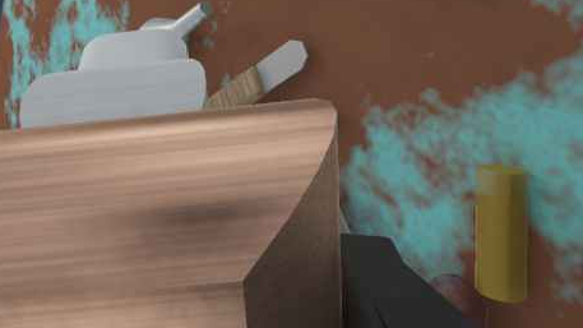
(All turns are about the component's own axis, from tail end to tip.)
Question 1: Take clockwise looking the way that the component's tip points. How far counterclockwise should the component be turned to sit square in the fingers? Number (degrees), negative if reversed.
-12.0
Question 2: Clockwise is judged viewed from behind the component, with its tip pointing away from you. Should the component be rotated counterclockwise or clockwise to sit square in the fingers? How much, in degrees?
12.0° clockwise
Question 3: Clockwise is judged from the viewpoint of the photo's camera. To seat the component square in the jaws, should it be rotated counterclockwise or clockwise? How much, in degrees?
12.0° clockwise
